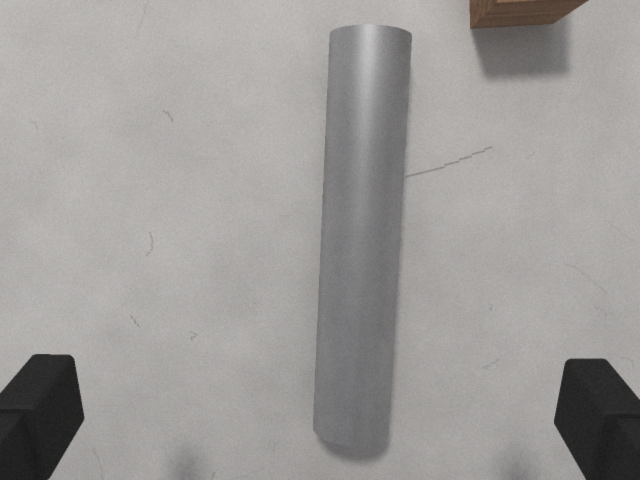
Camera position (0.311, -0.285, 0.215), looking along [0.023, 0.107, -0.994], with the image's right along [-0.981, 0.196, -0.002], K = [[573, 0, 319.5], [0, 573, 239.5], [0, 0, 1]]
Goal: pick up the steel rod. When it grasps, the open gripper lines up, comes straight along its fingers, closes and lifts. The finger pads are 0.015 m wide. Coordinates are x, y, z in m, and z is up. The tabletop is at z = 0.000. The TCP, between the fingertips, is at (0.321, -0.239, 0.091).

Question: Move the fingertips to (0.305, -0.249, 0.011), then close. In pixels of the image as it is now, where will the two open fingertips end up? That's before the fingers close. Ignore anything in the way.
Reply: (209, 273) and (507, 276)

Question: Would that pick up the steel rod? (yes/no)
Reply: yes

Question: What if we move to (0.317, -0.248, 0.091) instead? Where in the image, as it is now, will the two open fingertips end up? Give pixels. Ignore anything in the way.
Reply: (85, 346) and (567, 349)
